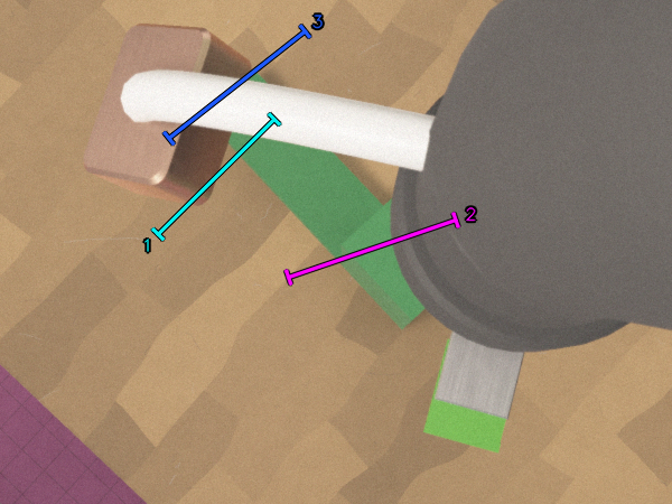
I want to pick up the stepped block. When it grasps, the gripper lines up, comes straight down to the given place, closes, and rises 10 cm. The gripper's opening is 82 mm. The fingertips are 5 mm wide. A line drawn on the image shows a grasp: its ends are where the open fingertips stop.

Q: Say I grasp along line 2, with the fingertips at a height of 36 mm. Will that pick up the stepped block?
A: Yes.
